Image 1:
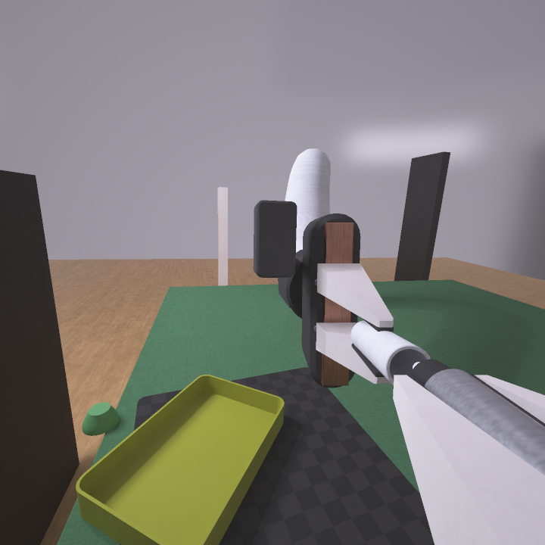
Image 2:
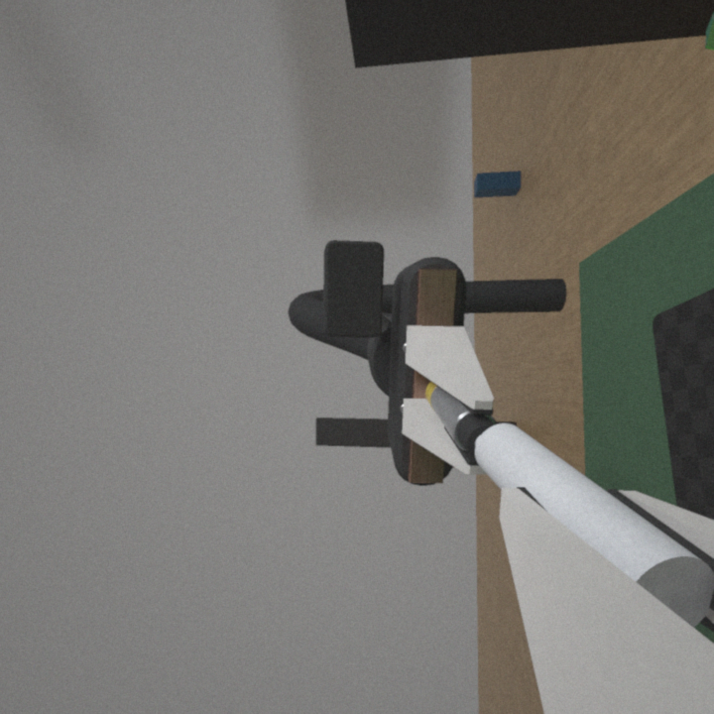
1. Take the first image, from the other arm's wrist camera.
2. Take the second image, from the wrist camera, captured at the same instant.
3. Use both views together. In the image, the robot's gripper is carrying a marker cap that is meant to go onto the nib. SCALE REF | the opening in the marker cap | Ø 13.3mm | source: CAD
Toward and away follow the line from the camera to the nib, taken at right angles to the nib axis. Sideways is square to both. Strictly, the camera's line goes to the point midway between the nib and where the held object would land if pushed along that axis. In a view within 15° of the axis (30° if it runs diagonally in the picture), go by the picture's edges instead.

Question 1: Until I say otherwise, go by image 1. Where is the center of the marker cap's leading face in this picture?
(409, 368)

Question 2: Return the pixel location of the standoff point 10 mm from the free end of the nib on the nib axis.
(404, 354)

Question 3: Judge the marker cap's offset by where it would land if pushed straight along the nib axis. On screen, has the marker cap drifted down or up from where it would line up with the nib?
Down

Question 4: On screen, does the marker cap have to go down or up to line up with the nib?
Up

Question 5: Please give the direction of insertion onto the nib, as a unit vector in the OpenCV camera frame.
[-0.01, 0.12, -0.99]

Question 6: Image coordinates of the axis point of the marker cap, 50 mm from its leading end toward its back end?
(367, 336)

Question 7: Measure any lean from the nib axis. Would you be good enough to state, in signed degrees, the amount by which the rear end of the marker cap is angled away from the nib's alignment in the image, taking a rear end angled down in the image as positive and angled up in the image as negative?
+4°

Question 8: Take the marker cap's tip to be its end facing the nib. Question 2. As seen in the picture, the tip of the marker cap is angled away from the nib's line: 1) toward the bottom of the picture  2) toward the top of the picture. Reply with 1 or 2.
2

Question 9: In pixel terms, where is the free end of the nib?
(418, 367)

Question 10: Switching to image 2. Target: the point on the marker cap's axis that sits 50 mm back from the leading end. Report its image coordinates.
(658, 589)

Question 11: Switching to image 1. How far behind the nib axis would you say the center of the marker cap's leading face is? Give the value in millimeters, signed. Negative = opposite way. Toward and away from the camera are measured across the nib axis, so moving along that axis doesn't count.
-0.6

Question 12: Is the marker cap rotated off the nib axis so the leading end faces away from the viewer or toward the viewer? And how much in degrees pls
toward, 7°

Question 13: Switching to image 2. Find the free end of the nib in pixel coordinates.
(493, 452)

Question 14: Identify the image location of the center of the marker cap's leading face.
(500, 448)

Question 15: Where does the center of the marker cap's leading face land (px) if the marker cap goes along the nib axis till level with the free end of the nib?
(498, 446)

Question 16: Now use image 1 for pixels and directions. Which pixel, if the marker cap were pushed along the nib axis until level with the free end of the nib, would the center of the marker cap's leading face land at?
(412, 371)

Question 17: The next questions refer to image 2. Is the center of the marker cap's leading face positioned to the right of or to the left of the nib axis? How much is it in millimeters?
right, 2.3 mm
